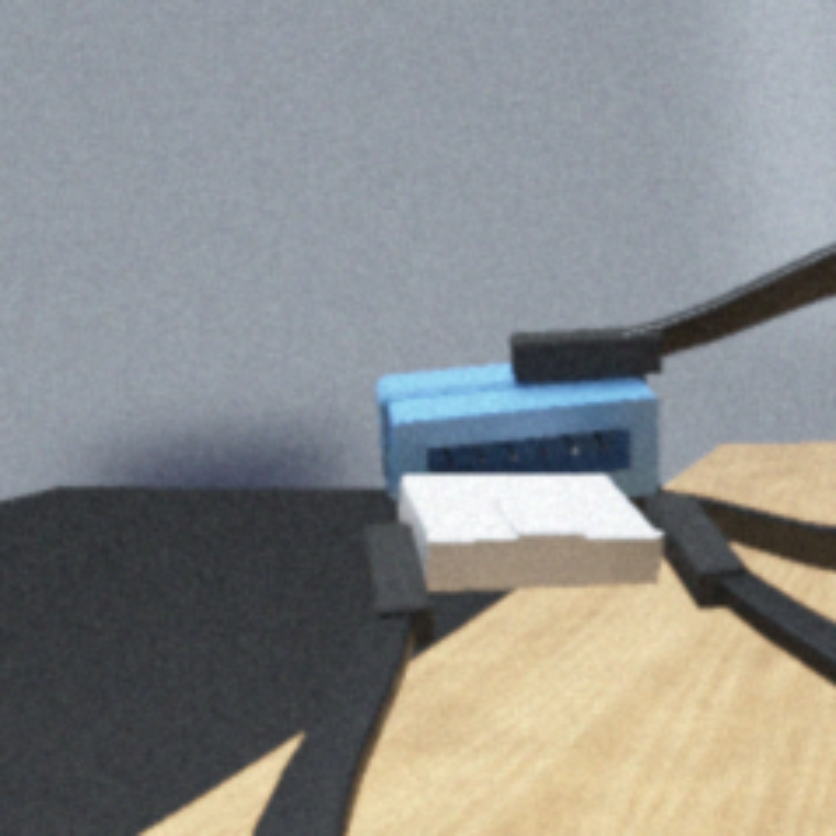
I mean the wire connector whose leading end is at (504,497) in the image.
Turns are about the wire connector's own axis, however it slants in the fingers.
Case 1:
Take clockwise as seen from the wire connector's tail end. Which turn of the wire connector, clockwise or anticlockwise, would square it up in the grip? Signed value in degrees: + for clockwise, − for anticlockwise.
-8
